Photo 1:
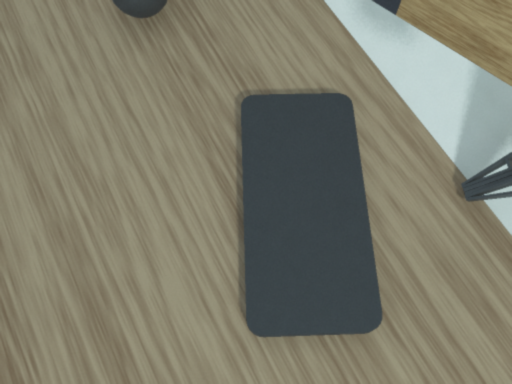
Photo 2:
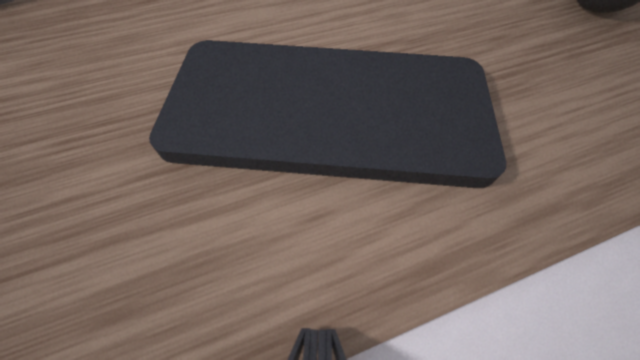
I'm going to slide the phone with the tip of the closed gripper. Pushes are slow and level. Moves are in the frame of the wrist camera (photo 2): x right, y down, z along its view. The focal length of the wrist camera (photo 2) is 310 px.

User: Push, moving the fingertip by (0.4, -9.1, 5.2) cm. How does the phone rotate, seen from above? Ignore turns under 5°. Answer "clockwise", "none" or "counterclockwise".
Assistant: none
